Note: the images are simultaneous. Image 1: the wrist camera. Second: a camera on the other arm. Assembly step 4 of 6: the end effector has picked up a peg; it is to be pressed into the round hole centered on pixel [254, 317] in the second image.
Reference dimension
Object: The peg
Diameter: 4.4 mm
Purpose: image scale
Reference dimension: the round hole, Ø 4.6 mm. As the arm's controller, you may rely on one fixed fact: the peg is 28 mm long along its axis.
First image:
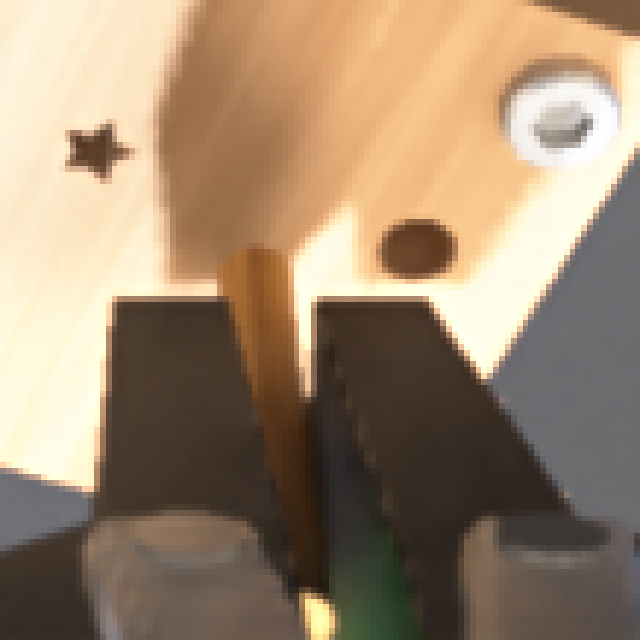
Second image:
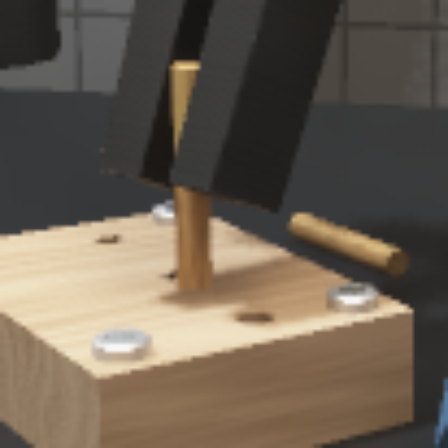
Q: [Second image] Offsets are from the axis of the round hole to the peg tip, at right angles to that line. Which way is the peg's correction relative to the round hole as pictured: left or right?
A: Right

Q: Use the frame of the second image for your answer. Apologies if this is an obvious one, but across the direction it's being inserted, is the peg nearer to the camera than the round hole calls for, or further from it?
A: further
